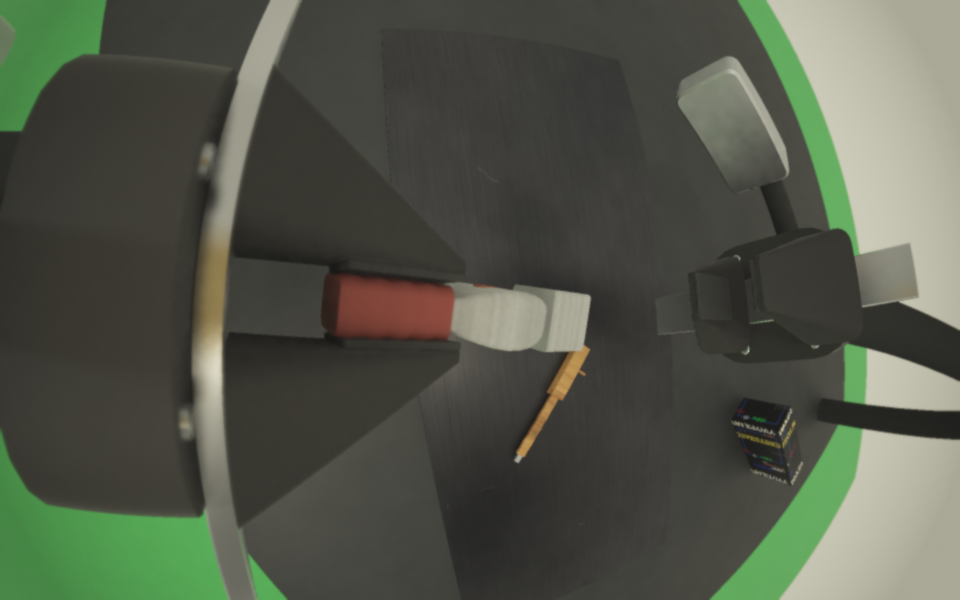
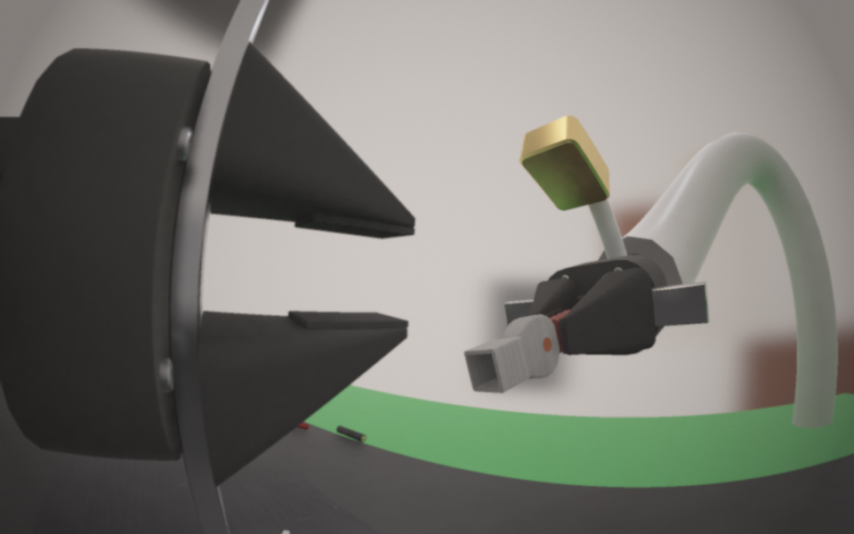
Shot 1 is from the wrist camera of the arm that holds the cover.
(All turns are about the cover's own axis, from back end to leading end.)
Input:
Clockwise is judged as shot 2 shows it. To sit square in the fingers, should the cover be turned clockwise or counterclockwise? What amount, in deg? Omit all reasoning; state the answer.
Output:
clockwise, 6°
